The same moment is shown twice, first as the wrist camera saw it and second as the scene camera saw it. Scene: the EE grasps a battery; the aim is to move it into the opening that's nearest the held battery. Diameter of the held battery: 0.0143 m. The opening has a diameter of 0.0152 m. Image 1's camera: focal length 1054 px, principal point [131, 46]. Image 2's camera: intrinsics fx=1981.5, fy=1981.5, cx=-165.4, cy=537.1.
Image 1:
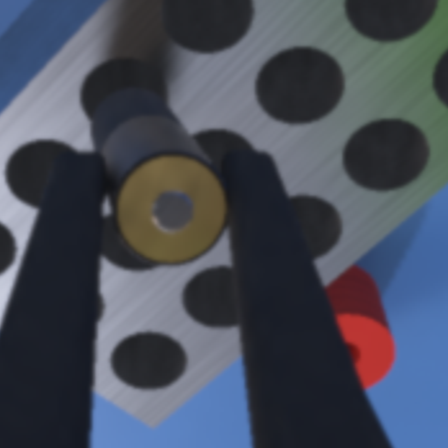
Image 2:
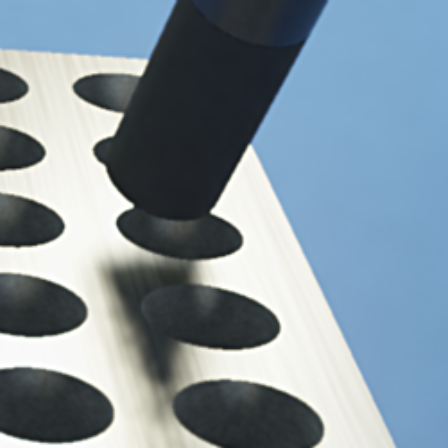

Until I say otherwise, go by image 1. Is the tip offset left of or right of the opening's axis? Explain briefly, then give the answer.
Tip at [133, 129], opening at [124, 97]
Gap along the axis ≈ 5.9 mm
Pushed straight in, it lands at [133, 111]
Its miss has a component of 9.6 px right
Scale that way ≈ 5.87 px/mm
Offset = 9.6 / 5.87 = 1.6 mm
Answer: right
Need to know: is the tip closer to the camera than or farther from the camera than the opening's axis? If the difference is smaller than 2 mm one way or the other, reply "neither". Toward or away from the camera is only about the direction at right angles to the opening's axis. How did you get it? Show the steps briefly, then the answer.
Image 1: tip at [133, 129], opening at [124, 97]
Image 2: tip at [161, 178], opening at [179, 231]
Let g be the gap along the axis, d the offset away from image 1's camera, and s the offset to the right in image 1
s ≈ 1.6 mm
In image 1 it looks 5.3 mm out along the axis: 0.5 g + 0.87 d - 0.01 s = 5.3
In image 2 it looks 5.6 mm out along the axis: 0.91 g + 0.25 d - 0.33 s = 5.6
Solving: g = 6.0 mm, d = 2.7 mm
Answer: farther
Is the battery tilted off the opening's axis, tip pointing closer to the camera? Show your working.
Tip at [133, 129]
50 mm back along its center line: [171, 209]
If it were straight, that would be at [128, 341]
The difference has a component of 114.4 px closer to the camera
At about 6.53 px/mm, that's 114.4 / 6.53 = 17.5 mm
Its back end leans asin(17.5 / 50) = 20° that way, so its tip points farther from the camera
Answer: no
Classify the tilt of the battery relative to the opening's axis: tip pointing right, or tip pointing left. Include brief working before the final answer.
Tip at [133, 129]
50 mm back along its center line: [171, 209]
If it were straight, that would be at [128, 341]
The difference has a component of 38.2 px right
At about 8.23 px/mm, that's 38.2 / 8.23 = 4.6 mm
Its back end leans asin(4.6 / 50) = 5° that way, so its tip points left
Answer: left
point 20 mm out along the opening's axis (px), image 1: [121, 162]
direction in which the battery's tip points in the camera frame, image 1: [-0.09, -0.11, 0.99]
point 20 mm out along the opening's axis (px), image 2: [211, 67]
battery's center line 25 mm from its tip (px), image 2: [247, 9]
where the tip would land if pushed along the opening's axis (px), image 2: [152, 225]
